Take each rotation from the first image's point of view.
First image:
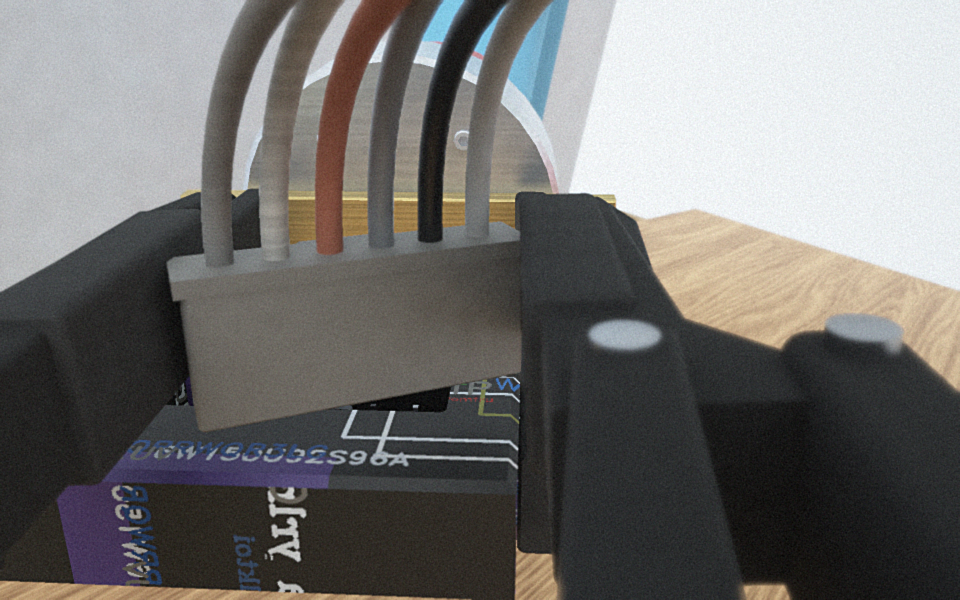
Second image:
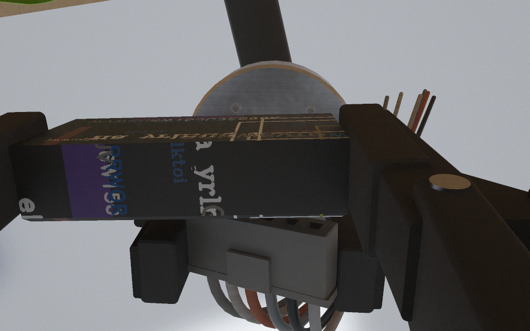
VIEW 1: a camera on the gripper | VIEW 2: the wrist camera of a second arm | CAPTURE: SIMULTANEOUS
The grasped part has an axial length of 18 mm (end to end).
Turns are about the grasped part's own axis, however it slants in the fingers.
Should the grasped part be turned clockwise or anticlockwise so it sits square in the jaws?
clockwise
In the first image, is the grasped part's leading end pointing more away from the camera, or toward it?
away
